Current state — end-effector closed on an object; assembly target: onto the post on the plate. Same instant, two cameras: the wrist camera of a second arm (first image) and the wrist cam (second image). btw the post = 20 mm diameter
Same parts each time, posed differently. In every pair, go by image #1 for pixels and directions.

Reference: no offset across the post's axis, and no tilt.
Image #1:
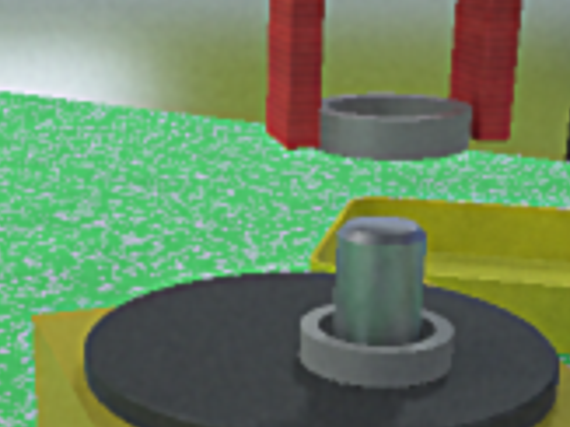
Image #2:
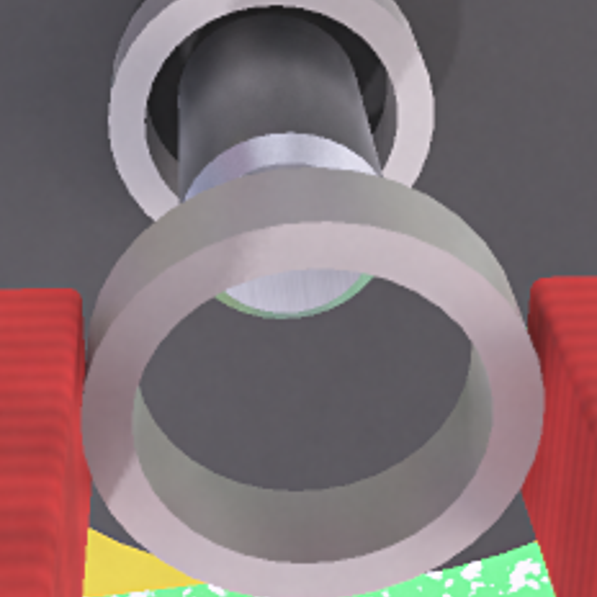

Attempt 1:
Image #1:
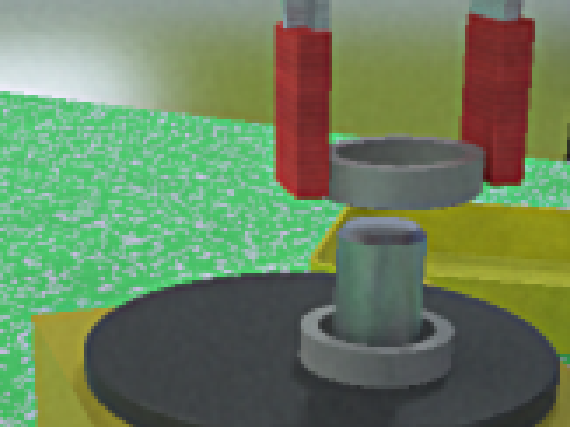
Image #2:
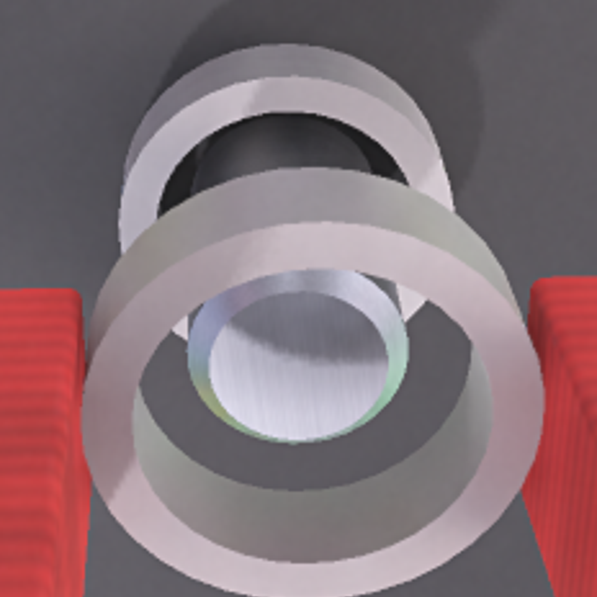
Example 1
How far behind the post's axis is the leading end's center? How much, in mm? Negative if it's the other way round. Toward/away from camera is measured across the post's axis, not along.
-7.7
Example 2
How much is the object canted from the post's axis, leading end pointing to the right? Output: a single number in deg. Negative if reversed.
1
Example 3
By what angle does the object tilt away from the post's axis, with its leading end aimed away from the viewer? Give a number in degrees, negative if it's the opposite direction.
1
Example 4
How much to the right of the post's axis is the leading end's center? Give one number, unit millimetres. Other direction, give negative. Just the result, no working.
3.0
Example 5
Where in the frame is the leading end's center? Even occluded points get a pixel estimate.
(398, 190)
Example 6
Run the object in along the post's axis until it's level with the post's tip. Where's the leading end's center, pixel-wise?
(395, 234)

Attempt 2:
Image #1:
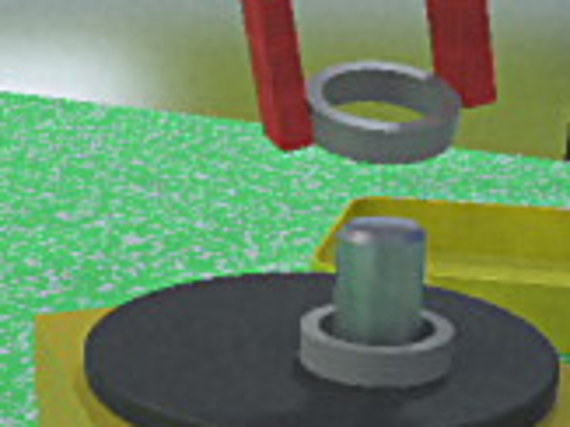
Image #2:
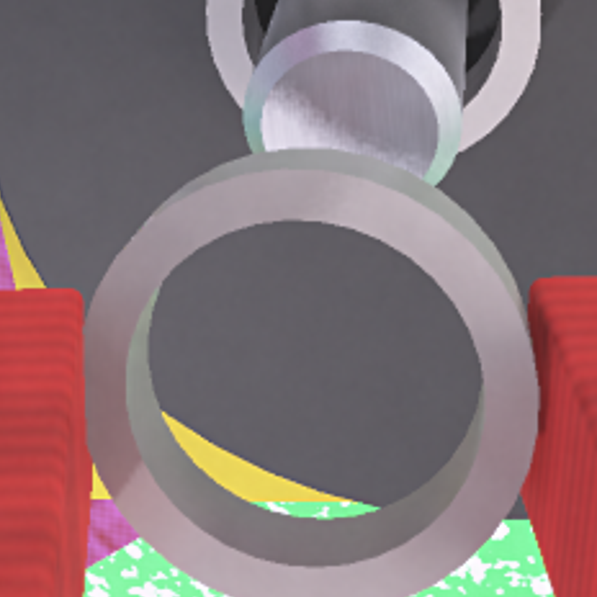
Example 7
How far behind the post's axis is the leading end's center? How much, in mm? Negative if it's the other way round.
10.3
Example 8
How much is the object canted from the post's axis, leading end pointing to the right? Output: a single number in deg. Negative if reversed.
-5
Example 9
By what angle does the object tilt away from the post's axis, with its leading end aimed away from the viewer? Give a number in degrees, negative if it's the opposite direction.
16
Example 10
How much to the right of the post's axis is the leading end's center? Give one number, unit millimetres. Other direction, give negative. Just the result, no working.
-2.5
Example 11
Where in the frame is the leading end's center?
(376, 128)
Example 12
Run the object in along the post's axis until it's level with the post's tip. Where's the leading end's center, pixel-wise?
(371, 213)

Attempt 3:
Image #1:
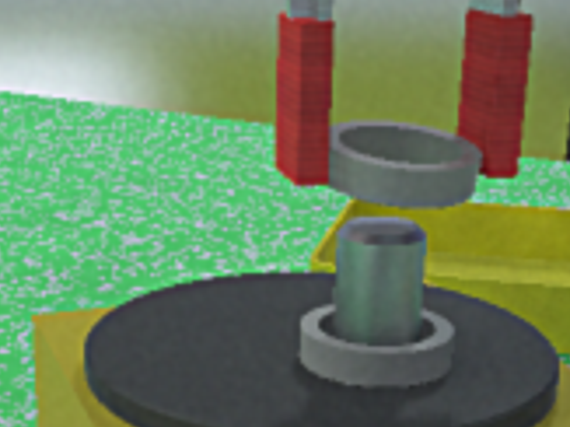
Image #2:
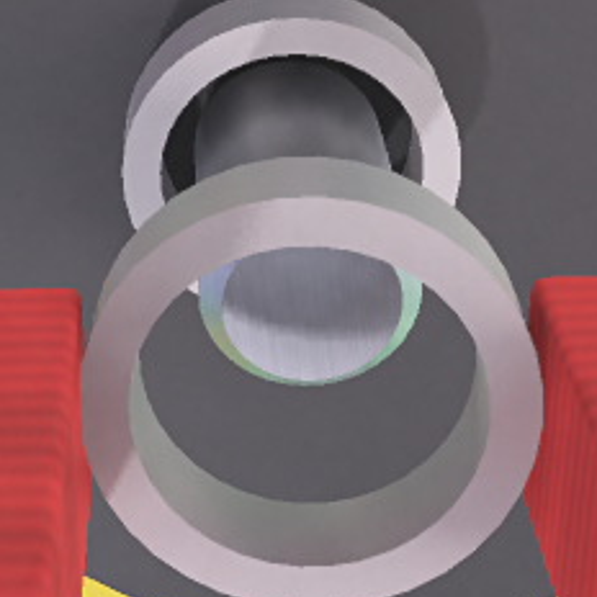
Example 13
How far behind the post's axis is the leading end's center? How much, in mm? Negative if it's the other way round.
-1.5
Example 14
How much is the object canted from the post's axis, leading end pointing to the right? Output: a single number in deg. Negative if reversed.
-6
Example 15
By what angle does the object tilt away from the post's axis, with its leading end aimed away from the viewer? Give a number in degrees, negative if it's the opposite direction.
5
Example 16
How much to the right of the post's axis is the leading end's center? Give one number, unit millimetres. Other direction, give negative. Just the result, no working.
2.0
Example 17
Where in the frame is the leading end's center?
(394, 180)
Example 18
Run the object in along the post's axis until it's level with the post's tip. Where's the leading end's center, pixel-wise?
(391, 227)
